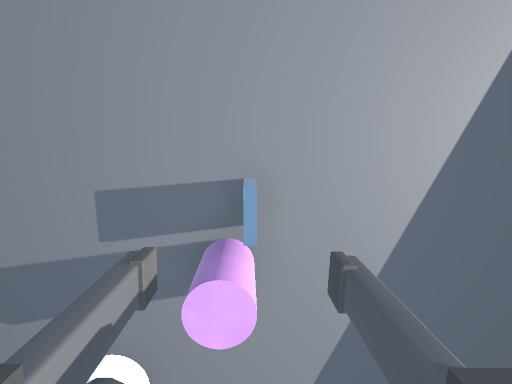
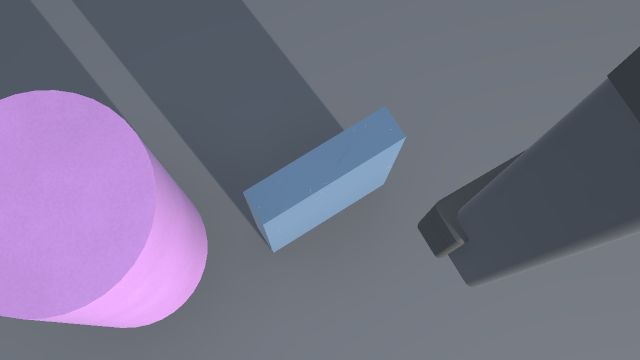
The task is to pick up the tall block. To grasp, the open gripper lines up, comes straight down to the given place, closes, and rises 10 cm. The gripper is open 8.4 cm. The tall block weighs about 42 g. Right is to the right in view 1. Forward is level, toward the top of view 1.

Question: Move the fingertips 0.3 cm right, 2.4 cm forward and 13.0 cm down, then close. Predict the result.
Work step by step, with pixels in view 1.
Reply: Open fingertips: [203, 184] and [293, 187]
Their height above the table: 5.6 cm
Way in: clear.
The fingers overlap it by 1.6 cm from their tips.
Width at the pads: 1.2 cm
Once gripped, the pads press on it head-on.
Weight: about 42 g
Center of mass: [249, 208], 2.3 cm horizontally from the middle of where it's gripped
The pads can hold that.
Answer: It's held firmly, and lifts cleanly.

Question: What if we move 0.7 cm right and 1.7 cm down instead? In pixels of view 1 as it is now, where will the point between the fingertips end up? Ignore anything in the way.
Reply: [257, 256]
